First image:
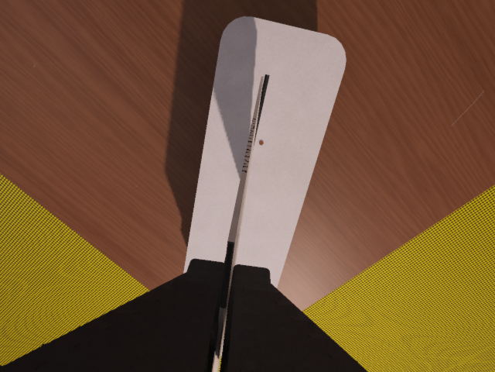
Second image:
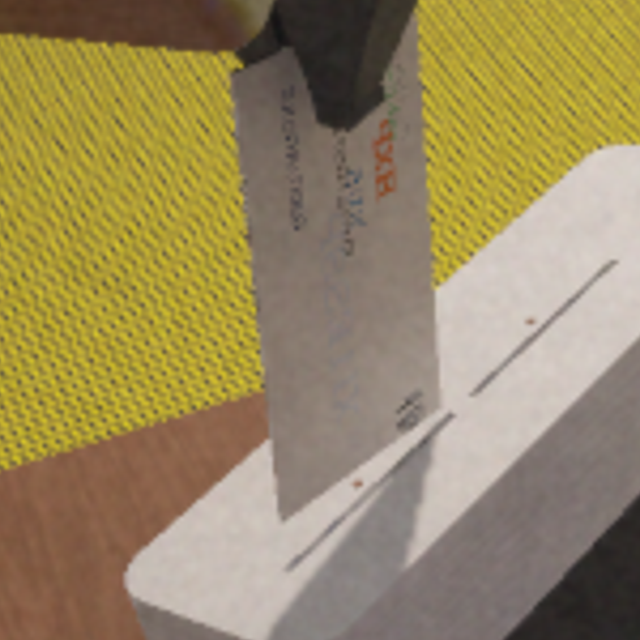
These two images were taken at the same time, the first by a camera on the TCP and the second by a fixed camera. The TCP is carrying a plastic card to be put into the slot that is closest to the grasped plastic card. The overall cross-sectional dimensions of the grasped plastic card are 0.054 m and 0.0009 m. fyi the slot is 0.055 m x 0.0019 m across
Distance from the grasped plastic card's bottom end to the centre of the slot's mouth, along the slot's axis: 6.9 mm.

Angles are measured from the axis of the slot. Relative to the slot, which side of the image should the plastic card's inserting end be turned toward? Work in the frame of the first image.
Left

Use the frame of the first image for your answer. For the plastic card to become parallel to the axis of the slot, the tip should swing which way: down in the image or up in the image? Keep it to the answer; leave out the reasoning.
down

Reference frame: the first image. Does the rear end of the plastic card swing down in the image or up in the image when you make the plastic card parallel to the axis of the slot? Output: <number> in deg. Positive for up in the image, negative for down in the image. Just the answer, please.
11.1

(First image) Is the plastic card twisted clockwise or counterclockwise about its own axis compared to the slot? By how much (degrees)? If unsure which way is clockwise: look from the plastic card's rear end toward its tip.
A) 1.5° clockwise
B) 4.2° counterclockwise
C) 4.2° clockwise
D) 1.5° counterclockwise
B

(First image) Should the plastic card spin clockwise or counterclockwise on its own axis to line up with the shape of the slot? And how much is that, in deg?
clockwise, 4.2°
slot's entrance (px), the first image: [252, 140]
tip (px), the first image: [252, 143]
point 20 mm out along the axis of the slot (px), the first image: [252, 153]
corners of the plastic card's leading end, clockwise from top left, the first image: [260, 79], [263, 80], [246, 194], [244, 194]
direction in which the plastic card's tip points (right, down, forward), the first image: [0.09, -0.54, 0.84]
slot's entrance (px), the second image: [372, 489]
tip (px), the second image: [364, 463]
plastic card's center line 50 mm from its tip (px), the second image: [343, 222]
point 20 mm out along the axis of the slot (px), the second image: [350, 408]
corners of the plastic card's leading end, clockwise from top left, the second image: [283, 519], [434, 410], [438, 411], [287, 520]
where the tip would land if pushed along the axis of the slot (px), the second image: [371, 490]
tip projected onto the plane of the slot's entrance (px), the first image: [252, 140]
